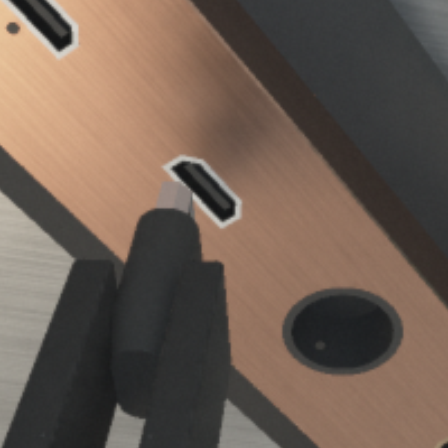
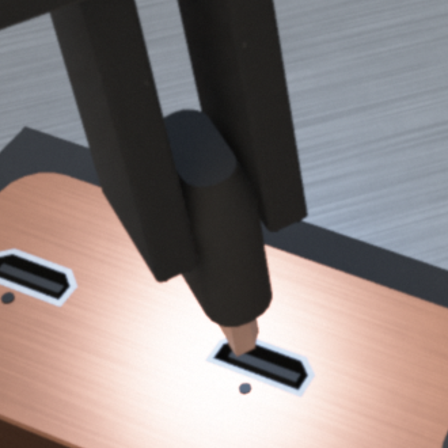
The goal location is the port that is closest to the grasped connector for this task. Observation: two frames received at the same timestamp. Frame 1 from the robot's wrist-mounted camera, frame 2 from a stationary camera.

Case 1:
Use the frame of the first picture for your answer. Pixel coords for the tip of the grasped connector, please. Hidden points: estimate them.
(181, 214)
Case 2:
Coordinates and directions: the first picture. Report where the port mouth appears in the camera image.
(207, 189)
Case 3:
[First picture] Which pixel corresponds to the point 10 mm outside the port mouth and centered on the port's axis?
(200, 226)
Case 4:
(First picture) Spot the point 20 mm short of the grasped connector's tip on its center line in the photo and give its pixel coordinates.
(160, 303)
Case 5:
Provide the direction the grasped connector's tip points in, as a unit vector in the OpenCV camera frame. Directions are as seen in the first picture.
[0.01, -0.59, 0.81]
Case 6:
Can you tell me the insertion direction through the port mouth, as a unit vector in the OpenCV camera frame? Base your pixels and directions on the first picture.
[-0.01, -0.56, 0.83]
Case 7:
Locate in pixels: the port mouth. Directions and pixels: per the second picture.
(263, 362)
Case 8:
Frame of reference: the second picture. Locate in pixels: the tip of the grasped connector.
(230, 315)
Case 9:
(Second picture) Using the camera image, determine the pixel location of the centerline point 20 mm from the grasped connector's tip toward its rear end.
(211, 225)
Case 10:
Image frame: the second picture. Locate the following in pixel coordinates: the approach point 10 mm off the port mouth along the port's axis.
(256, 319)
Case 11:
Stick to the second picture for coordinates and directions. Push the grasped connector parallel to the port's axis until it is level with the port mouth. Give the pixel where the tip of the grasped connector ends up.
(238, 358)
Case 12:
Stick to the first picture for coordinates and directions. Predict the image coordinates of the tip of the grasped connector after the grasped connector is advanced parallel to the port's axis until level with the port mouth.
(189, 177)
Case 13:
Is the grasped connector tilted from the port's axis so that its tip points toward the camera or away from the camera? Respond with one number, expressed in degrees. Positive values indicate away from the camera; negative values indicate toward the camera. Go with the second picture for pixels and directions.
3
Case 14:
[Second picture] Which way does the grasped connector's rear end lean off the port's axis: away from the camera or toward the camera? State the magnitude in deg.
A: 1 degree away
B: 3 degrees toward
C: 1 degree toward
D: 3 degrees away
B
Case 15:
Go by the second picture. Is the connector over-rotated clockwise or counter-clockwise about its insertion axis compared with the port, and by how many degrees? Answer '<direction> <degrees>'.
clockwise 34
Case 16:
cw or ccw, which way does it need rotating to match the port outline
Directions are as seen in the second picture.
ccw
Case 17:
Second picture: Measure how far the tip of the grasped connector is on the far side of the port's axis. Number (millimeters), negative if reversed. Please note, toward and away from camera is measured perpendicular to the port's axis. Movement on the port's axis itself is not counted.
1.5
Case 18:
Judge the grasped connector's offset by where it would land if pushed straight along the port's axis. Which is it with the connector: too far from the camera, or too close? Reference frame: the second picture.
Too far from the camera, 1.5 mm.
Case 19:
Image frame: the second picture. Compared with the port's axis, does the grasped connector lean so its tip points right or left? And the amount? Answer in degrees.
1 degree right
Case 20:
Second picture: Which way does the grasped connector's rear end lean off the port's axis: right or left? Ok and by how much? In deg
1 degree left
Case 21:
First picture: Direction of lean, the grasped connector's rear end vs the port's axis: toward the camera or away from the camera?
Away
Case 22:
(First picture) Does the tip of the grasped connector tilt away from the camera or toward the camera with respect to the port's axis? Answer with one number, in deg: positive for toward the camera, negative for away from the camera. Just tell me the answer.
3
